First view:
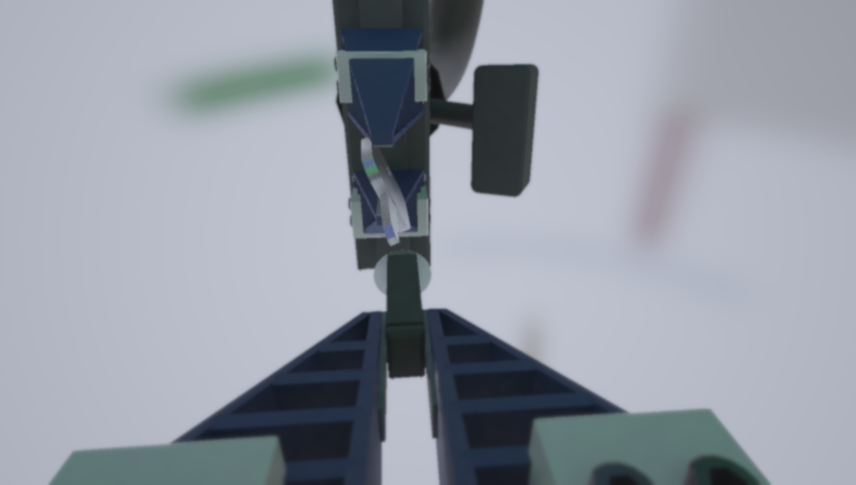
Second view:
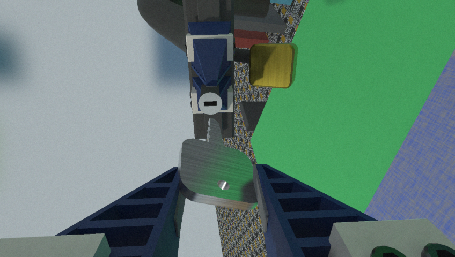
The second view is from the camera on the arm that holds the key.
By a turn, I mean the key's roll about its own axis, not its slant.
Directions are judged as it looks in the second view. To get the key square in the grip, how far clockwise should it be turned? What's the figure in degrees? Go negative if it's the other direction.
-22.9

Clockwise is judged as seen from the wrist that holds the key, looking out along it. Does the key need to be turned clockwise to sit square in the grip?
No

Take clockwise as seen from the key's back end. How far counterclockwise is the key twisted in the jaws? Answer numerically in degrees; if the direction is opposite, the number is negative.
-22.9
